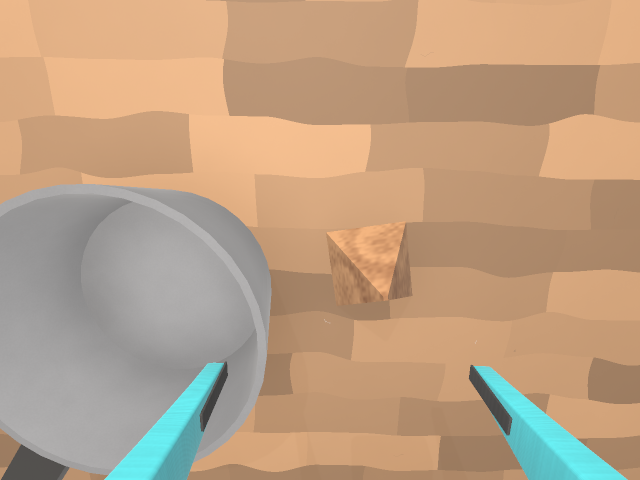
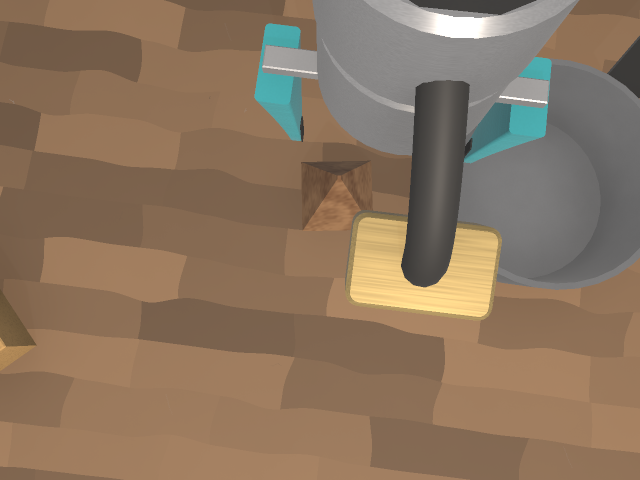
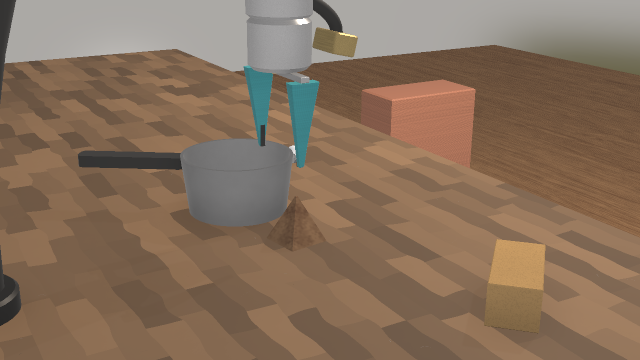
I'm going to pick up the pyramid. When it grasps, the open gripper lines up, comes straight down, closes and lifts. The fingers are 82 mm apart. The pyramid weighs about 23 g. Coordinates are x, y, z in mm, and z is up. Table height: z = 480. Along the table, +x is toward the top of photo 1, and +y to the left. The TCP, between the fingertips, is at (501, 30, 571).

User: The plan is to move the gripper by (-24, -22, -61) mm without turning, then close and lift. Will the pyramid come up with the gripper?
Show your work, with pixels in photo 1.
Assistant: Open fingertips: (302, 339) and (456, 341)
Their height above the table: 31 mm
Way in: clear.
Between the pads: nothing. They close 19 mm to the side of it.
Answer: No.

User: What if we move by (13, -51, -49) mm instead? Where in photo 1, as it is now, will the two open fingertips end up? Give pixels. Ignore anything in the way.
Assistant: (362, 281) and (536, 283)

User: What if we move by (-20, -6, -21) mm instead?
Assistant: (259, 380) and (457, 382)

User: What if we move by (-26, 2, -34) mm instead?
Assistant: (247, 374) and (428, 376)

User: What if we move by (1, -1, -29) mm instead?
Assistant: (248, 325) and (443, 328)

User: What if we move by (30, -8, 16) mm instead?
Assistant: (234, 307) and (536, 310)

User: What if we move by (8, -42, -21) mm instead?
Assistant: (346, 318) and (555, 321)

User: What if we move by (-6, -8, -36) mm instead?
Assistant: (268, 332) and (451, 334)
